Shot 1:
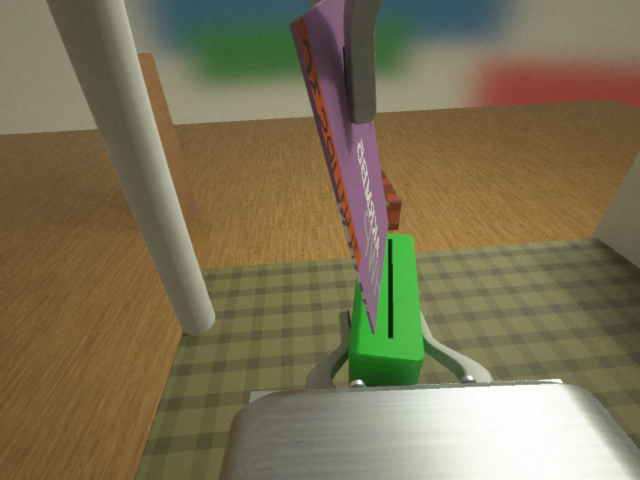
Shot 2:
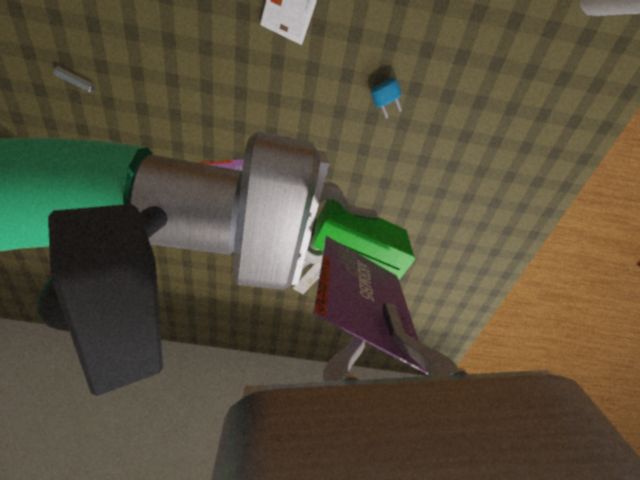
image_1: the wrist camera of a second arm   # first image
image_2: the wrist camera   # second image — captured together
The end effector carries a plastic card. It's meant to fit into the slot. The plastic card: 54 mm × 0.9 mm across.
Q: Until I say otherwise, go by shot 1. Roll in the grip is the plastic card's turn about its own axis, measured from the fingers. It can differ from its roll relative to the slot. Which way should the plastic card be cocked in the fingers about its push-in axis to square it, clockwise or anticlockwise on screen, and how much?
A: anticlockwise, 31.4°
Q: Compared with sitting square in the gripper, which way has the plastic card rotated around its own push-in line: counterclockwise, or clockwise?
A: It has rotated clockwise, by 31.4 degrees.
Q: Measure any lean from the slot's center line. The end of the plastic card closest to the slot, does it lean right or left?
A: It leans right.
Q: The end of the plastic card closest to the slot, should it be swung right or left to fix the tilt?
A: It should be swung left.
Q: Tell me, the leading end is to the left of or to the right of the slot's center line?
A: Left
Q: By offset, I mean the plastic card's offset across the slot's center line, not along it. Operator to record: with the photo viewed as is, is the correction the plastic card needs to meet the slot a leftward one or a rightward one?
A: Rightward
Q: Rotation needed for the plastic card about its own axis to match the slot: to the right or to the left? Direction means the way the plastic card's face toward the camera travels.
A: Right
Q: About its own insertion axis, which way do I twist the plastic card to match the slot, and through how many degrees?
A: Counterclockwise, through 4.6 degrees.
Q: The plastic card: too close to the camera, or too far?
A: Too close
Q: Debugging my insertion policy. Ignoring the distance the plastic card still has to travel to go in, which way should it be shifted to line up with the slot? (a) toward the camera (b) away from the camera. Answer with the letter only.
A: b
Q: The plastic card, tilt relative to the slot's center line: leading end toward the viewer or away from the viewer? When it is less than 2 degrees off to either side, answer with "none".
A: Away
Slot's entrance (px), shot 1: (390, 280)
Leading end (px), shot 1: (381, 270)
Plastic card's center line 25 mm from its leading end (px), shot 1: (372, 220)
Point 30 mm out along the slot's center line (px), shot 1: (397, 220)
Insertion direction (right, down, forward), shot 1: [0.05, 0.78, 0.62]
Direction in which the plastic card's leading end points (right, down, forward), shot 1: [0.25, 0.73, 0.64]
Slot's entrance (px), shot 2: (364, 254)
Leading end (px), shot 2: (362, 256)
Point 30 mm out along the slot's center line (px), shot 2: (366, 283)
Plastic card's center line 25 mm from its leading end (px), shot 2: (364, 273)
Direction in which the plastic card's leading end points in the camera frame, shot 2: [0.07, -0.36, 0.93]
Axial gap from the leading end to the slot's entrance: 0.0097 m
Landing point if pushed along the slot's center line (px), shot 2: (361, 247)
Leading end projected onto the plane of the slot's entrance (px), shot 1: (379, 288)
